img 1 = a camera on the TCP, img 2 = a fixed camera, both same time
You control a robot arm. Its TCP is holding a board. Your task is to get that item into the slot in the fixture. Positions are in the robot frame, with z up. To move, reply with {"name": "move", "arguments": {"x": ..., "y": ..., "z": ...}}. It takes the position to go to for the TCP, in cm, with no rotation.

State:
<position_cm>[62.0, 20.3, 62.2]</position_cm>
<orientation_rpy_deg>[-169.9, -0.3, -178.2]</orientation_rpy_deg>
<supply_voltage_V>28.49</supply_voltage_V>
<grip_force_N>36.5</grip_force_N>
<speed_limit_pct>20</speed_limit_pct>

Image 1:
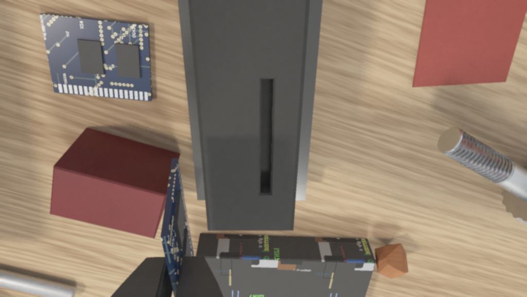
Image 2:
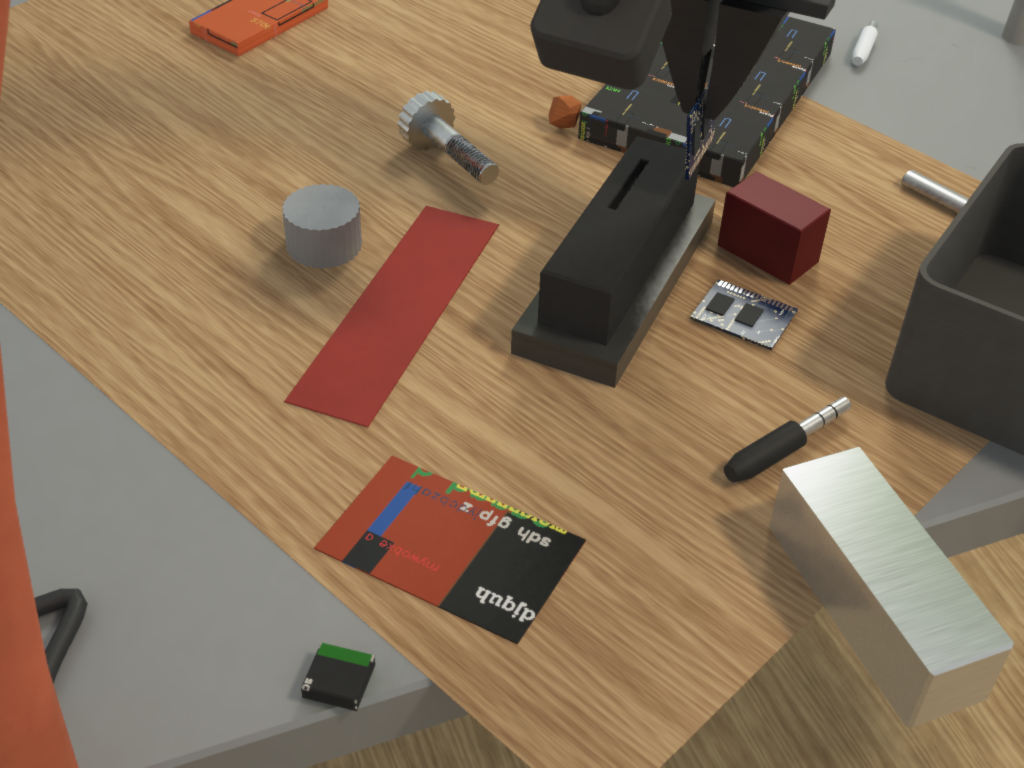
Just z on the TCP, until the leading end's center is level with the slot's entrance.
{"name": "move", "arguments": {"x": 62.0, "y": 20.3, "z": 61.1}}
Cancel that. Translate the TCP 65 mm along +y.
{"name": "move", "arguments": {"x": 62.0, "y": 26.8, "z": 62.2}}
